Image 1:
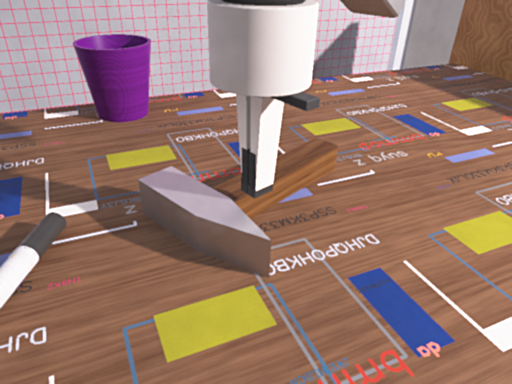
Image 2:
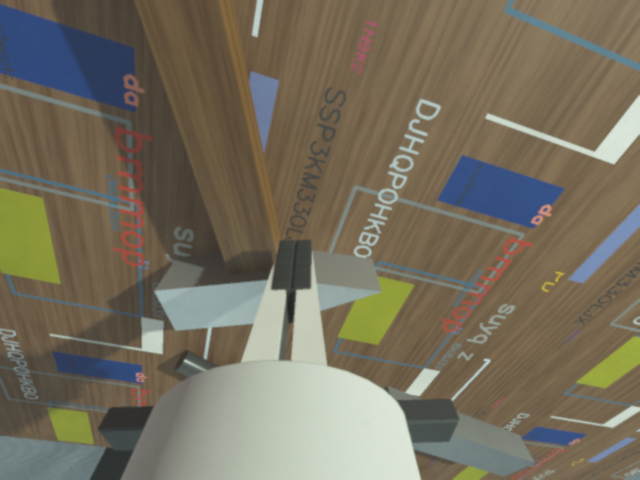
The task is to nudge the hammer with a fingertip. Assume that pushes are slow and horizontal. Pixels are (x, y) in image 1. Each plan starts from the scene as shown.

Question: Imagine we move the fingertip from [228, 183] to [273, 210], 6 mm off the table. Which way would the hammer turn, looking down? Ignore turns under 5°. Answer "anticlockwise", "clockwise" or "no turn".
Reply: clockwise

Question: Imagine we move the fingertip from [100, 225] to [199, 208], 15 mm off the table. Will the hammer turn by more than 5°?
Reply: Yes.
